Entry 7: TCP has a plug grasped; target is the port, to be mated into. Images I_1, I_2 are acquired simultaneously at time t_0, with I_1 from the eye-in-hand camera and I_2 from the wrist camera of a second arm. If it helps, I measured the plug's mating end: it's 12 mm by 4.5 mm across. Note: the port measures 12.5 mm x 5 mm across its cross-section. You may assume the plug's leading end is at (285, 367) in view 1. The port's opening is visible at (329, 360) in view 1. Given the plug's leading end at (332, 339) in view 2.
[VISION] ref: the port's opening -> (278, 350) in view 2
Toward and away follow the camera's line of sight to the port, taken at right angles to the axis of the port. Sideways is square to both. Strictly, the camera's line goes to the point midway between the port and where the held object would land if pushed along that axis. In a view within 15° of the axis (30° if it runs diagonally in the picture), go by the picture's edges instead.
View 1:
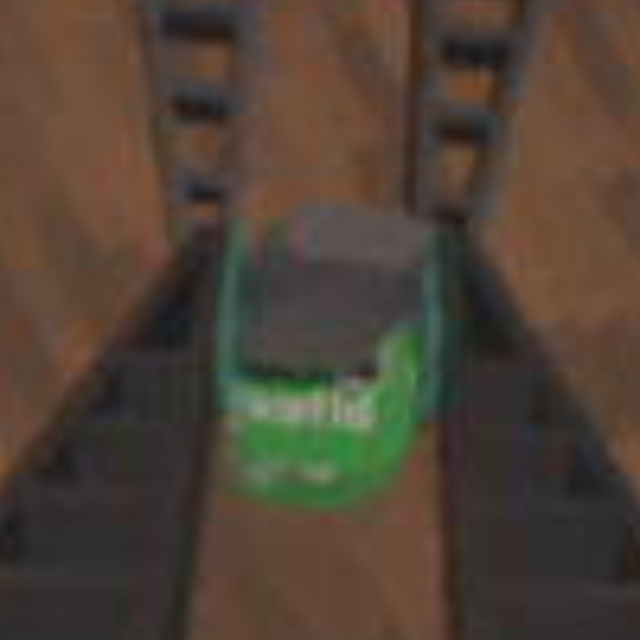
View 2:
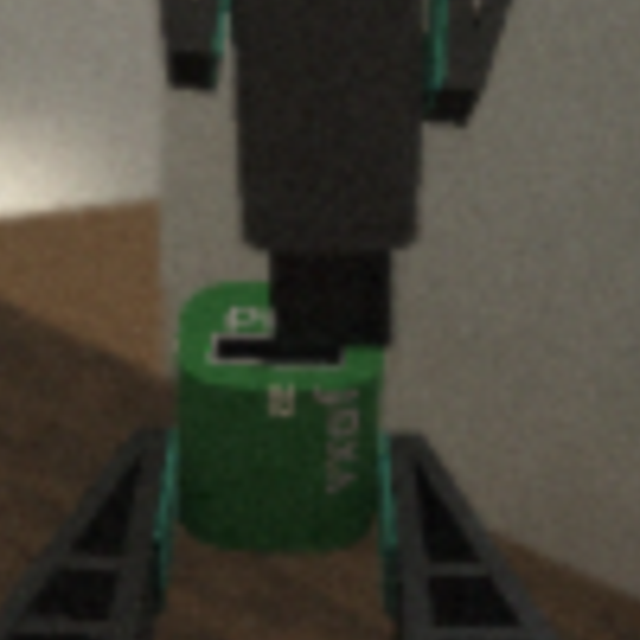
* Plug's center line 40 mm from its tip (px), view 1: (345, 250)
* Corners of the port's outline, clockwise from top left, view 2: (216, 335), (340, 338), (341, 365), (214, 362)
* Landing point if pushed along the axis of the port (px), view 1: (284, 368)
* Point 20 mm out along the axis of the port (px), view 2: (280, 170)
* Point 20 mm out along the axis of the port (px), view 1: (353, 306)

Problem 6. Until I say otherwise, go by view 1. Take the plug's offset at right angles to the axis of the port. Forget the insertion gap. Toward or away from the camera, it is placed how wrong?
Too much toward the camera
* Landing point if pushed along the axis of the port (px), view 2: (332, 343)

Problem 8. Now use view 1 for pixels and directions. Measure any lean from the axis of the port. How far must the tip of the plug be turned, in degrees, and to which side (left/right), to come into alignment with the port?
2.2 degrees, right

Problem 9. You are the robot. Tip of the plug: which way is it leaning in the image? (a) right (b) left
b
